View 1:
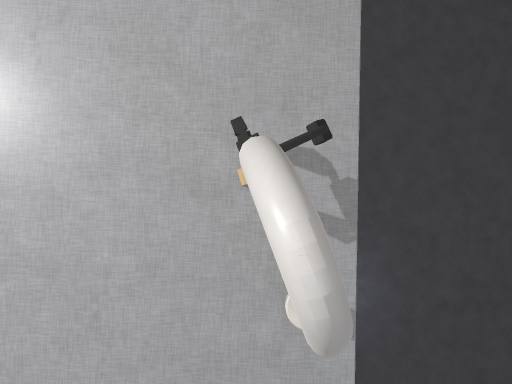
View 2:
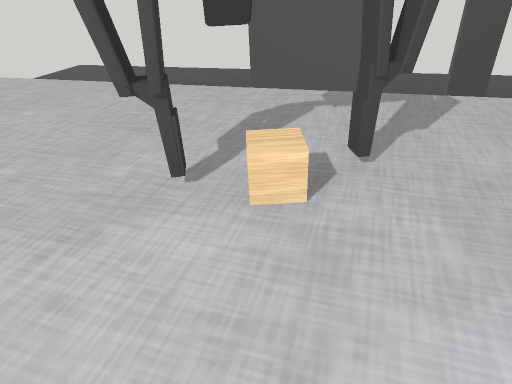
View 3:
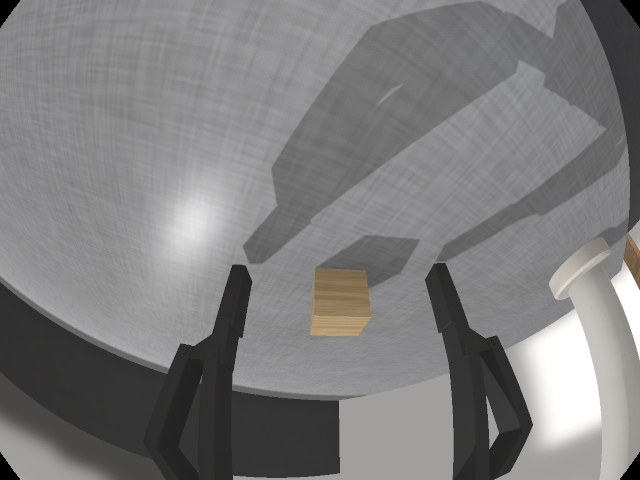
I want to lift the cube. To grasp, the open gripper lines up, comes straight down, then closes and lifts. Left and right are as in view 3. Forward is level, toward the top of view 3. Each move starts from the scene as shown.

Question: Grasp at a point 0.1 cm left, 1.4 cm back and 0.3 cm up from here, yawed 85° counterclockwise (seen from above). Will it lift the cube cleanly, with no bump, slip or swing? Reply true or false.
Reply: true

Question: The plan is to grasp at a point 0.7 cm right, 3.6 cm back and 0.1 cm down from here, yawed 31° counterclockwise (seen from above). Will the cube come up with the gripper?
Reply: No

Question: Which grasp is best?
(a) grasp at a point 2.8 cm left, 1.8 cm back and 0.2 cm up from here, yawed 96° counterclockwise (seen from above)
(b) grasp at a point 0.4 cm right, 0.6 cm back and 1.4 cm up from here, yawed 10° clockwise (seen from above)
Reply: (b)

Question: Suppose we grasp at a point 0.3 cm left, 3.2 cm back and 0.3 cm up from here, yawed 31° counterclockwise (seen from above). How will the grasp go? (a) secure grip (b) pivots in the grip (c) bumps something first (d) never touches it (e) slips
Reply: a

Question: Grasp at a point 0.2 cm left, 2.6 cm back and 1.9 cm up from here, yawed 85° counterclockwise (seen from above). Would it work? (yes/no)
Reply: yes

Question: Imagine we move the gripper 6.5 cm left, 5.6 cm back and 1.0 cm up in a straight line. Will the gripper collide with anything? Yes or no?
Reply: Yes

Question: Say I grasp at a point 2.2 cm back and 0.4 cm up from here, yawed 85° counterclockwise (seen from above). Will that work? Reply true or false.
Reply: true

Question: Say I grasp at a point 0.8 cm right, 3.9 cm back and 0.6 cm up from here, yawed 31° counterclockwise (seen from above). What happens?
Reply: It slips out as the fingers close.

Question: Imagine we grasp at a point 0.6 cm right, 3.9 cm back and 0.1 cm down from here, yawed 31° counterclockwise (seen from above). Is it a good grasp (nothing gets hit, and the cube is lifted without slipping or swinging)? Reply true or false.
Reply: false

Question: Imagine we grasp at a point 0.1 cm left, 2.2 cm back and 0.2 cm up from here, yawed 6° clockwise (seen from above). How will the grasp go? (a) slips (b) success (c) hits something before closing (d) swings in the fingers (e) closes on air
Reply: b
